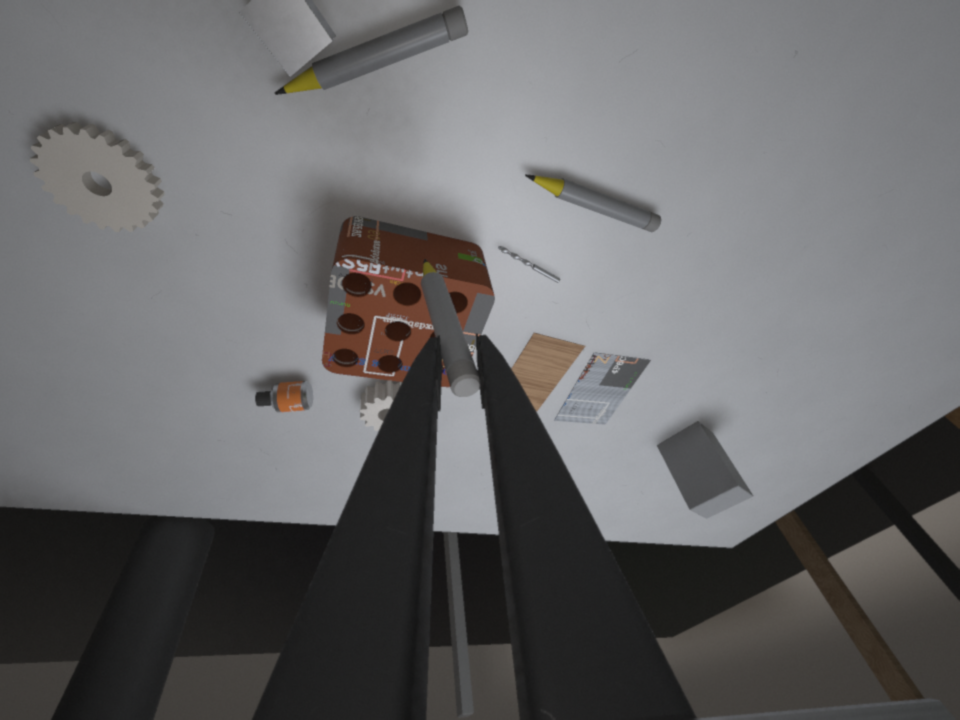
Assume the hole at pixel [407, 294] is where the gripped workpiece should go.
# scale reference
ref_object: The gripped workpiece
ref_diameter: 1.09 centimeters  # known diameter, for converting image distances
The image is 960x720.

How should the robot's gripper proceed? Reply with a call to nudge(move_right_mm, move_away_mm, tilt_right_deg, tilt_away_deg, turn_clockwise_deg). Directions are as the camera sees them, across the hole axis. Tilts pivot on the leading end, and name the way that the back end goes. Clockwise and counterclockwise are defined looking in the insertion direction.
nudge(-9.9, 22.9, -7, 2, 0)
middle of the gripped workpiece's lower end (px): [424, 259]
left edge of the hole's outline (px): [393, 294]
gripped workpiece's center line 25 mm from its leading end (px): [433, 286]
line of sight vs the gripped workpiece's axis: 29°
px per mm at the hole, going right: 1.9
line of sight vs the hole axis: 35°
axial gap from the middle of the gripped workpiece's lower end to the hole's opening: 4 mm
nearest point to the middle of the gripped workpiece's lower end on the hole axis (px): [407, 298]
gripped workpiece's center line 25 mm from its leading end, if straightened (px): [427, 288]
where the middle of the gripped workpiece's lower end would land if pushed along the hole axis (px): [424, 256]
